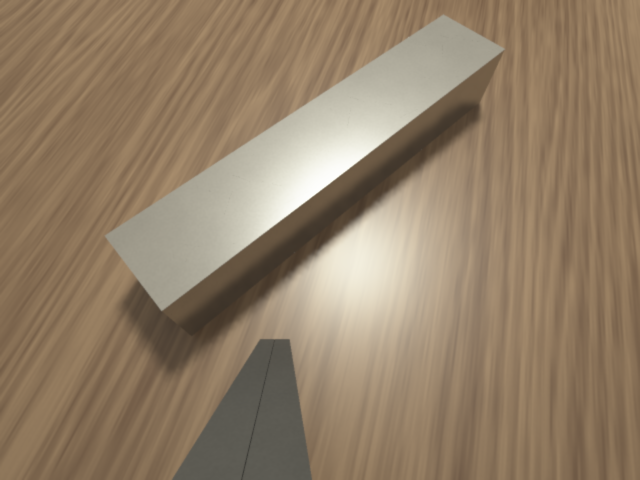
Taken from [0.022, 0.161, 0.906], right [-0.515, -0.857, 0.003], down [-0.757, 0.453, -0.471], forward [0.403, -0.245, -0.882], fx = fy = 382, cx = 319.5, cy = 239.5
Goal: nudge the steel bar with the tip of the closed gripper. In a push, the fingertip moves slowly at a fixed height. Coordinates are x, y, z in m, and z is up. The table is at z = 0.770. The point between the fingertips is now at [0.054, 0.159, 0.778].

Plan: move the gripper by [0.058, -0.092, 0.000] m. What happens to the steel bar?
It slides, and turns counterclockwise by about 5° (seen from above).

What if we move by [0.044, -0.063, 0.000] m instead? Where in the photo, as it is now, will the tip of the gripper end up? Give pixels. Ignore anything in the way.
[359, 176]

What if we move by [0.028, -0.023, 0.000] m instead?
[295, 249]
